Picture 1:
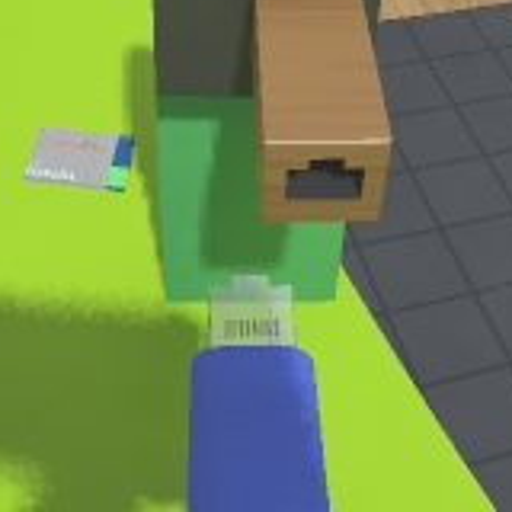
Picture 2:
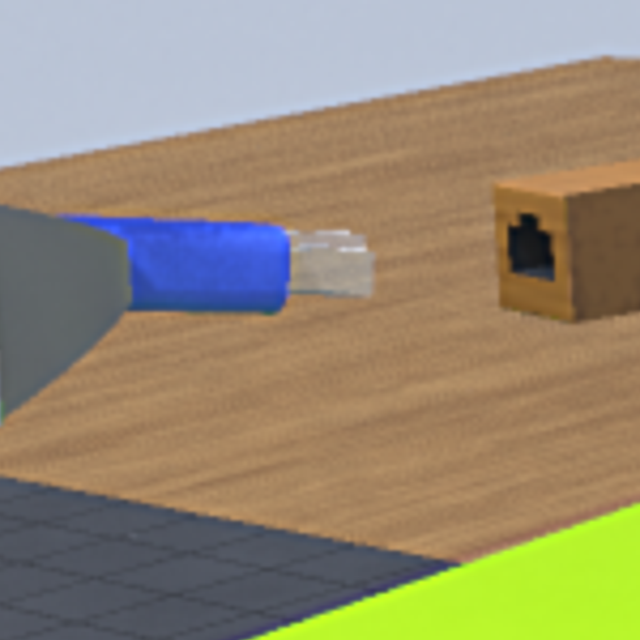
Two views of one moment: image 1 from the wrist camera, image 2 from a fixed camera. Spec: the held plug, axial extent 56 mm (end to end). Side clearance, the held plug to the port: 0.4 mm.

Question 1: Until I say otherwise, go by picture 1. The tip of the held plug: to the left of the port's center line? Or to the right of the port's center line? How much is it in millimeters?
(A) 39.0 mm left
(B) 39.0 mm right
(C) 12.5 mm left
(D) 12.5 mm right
C
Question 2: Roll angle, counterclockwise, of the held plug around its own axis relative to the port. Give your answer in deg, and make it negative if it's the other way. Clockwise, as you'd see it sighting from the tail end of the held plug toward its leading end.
2
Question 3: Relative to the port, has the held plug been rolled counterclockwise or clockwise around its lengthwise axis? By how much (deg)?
2° counterclockwise
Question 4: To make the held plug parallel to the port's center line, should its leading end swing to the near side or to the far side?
near side
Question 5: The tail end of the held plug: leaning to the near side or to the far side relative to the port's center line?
near side
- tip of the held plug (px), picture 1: (250, 301)
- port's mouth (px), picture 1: (324, 184)
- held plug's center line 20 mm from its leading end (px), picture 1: (254, 403)
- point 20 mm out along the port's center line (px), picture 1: (337, 280)
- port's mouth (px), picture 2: (530, 252)
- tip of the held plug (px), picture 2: (354, 271)
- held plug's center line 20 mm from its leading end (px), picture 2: (235, 267)
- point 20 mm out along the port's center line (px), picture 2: (415, 272)
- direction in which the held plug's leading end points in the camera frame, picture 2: [0.87, 0.03, 0.50]
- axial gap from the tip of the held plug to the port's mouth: 22.9 mm
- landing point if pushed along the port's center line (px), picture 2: (485, 249)
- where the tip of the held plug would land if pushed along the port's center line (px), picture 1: (245, 188)
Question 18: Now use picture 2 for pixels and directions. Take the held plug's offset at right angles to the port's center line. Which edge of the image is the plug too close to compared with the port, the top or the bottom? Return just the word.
top
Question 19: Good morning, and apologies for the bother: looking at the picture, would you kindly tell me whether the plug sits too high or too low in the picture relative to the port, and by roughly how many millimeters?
Too high, by 1.6 mm
